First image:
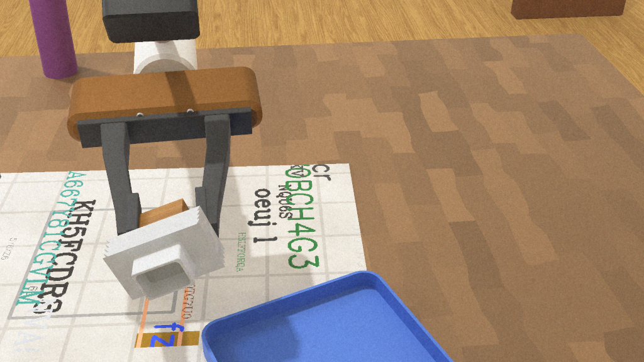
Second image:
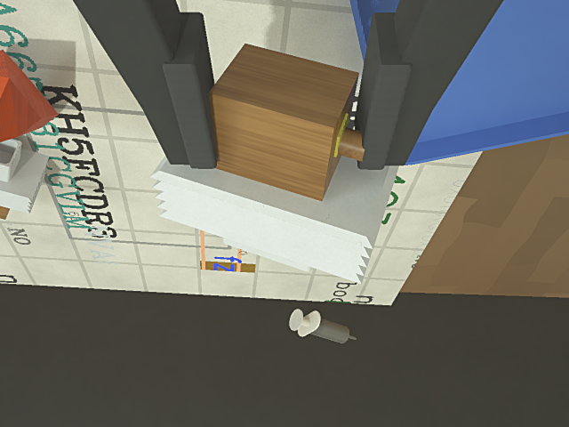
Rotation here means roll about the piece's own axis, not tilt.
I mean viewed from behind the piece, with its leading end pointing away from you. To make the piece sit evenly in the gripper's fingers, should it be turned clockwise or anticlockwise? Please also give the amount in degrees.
20 degrees anticlockwise

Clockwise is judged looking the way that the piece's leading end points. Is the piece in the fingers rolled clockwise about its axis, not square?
Yes

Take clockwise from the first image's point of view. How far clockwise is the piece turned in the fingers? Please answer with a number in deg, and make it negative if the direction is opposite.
-20

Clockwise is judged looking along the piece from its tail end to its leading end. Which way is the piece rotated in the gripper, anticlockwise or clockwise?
Clockwise
